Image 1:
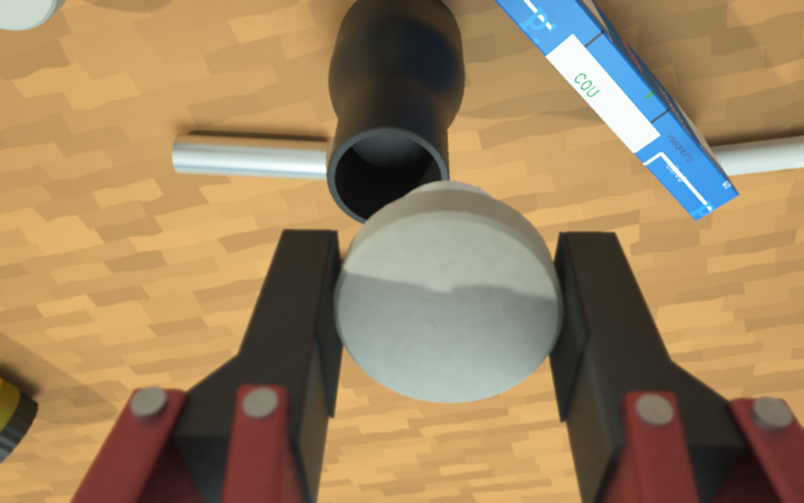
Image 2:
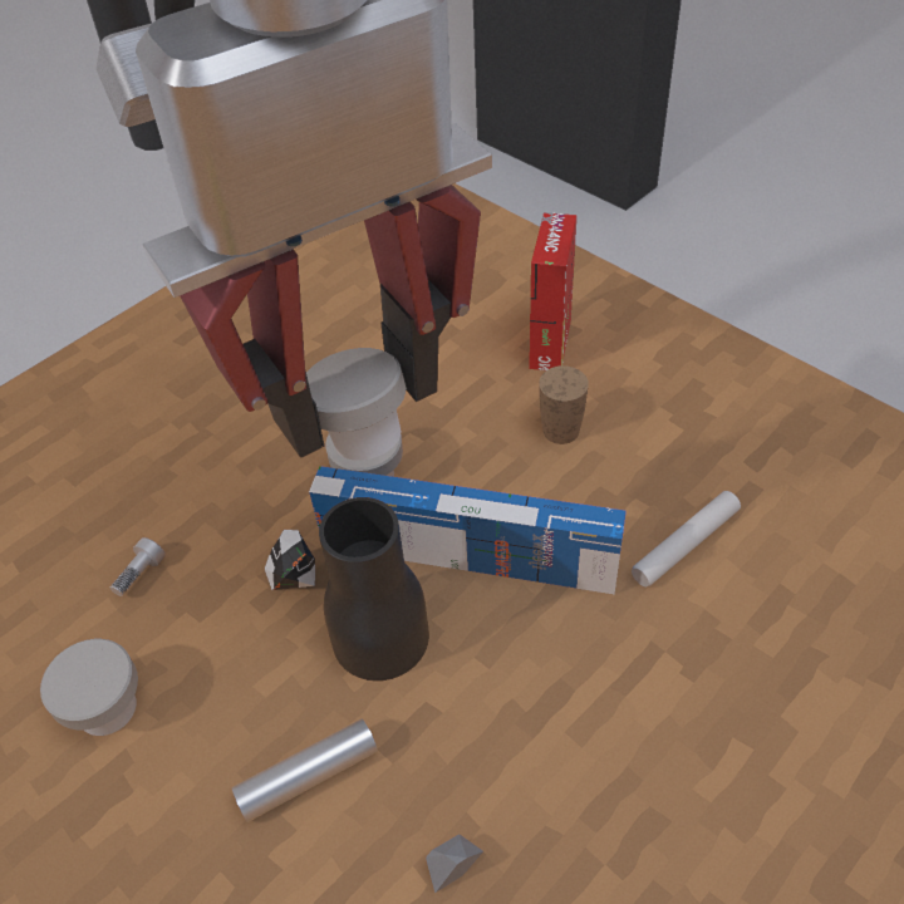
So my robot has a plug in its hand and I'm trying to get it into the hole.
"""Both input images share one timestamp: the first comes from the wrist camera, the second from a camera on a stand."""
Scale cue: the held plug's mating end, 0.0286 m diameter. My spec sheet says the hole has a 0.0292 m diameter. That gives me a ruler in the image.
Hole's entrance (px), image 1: (388, 182)
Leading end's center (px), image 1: (447, 239)
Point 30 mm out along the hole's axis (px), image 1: (381, 254)
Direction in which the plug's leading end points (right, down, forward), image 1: [0.07, -0.47, 0.88]
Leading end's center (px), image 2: (367, 437)
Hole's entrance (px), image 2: (358, 528)
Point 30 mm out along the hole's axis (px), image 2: (349, 482)
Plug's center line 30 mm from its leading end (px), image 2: (348, 377)
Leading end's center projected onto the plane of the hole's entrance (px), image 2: (377, 495)
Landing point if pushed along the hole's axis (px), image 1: (444, 148)

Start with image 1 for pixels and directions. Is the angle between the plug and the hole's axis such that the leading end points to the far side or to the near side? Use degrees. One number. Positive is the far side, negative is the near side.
12

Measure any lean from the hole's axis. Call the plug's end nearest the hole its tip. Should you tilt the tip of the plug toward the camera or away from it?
toward

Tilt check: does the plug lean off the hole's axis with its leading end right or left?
Right

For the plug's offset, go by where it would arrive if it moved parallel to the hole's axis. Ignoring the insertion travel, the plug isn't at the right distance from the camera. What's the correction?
Move it farther from the camera.

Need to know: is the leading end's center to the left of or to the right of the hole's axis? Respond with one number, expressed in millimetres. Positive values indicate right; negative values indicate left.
15

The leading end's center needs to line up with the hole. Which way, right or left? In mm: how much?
Left, 15 mm
